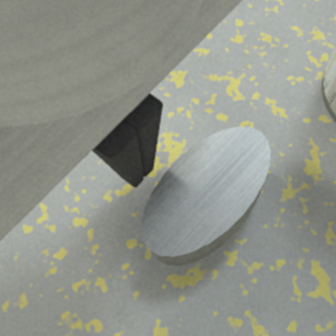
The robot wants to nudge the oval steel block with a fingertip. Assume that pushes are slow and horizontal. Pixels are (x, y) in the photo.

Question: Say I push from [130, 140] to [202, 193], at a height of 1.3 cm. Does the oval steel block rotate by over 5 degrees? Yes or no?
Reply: No
